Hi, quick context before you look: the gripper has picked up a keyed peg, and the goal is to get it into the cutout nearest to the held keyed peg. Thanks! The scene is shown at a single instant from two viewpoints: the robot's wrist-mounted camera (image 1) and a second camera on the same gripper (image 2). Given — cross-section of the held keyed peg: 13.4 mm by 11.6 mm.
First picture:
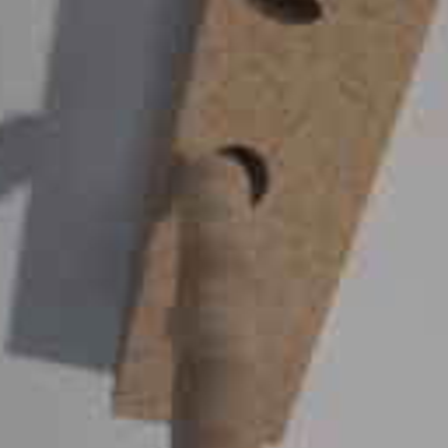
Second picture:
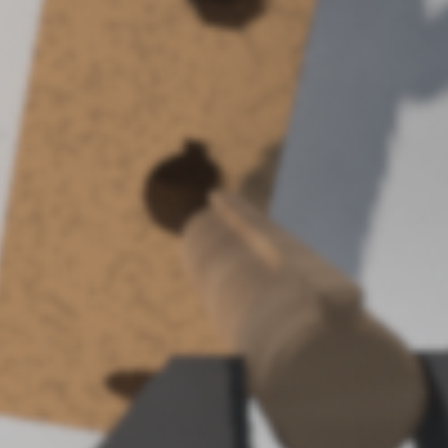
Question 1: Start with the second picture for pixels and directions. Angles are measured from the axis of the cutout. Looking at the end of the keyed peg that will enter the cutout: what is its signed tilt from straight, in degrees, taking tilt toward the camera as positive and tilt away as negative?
-11°
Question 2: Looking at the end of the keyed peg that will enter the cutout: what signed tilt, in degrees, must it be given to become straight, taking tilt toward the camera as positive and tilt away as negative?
11°
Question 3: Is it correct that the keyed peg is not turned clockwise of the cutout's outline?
Yes
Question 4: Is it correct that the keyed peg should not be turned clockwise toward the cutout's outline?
No
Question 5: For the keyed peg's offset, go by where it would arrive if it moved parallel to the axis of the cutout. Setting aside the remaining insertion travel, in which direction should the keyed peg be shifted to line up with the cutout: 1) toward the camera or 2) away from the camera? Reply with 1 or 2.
1
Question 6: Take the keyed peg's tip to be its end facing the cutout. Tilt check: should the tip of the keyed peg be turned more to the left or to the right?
right
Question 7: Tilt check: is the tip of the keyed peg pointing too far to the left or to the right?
left
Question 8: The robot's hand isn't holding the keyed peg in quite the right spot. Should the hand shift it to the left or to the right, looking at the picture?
It should shift it to the left.
